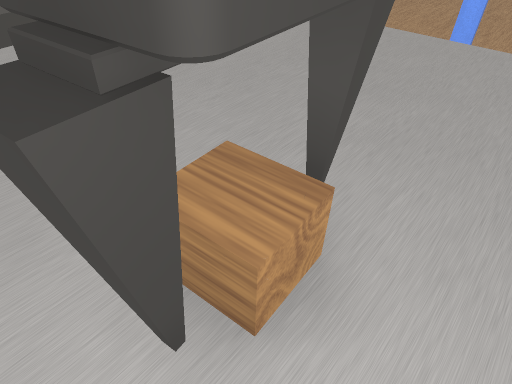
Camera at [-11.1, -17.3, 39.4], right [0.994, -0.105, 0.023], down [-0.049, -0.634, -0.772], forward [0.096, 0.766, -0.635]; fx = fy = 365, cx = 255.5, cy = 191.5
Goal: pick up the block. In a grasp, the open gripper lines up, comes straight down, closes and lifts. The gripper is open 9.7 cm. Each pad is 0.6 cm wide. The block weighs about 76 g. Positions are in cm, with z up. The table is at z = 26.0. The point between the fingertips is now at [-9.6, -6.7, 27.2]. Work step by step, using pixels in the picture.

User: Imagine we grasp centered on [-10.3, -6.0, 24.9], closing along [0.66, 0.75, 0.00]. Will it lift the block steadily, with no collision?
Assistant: Open fingertips: [167, 352] and [290, 219]
Their height above the table: -1.1 cm
Way in: a finger hits the table at [288, 203].
Answer: No.
